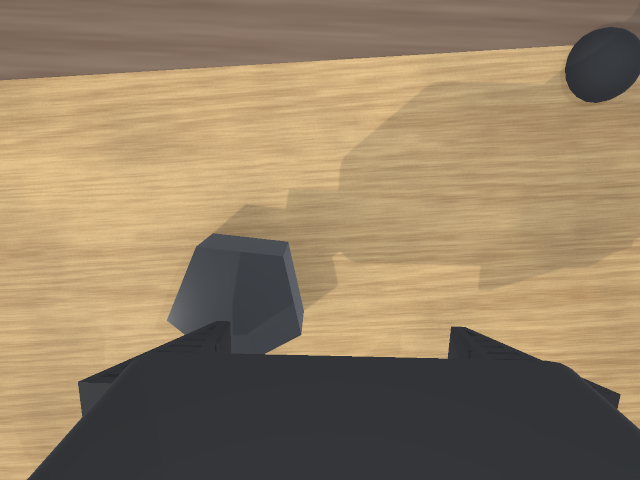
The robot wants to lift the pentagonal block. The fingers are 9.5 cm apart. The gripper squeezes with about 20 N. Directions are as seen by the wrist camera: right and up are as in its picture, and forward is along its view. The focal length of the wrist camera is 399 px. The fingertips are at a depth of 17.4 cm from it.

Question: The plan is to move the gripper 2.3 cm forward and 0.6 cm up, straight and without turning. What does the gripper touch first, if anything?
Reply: The pentagonal block
